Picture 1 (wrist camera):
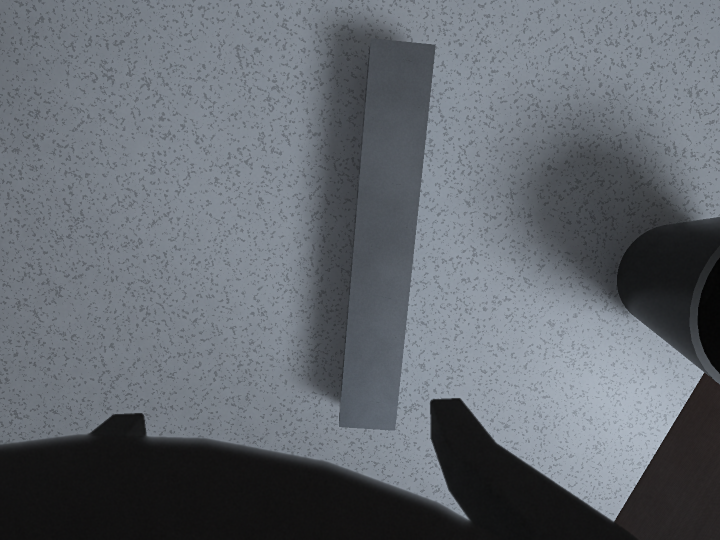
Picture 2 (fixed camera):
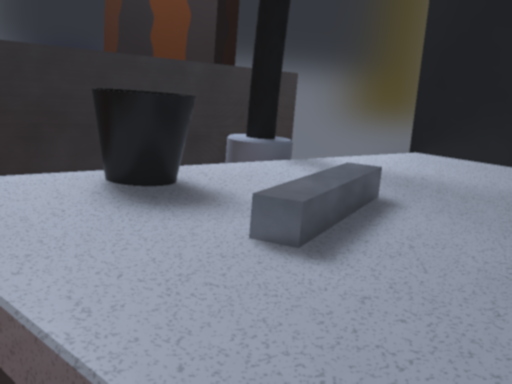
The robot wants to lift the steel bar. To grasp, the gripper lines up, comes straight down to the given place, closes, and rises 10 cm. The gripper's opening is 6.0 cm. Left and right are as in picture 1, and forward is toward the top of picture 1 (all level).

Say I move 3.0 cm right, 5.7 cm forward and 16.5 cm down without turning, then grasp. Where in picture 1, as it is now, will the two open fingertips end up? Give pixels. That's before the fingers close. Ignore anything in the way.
[324, 179] and [434, 175]

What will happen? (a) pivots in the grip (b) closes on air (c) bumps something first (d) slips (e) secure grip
a

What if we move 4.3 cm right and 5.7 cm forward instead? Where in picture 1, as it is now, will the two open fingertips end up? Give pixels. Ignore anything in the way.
[349, 156] and [657, 145]

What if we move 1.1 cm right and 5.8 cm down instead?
[253, 343] and [431, 335]
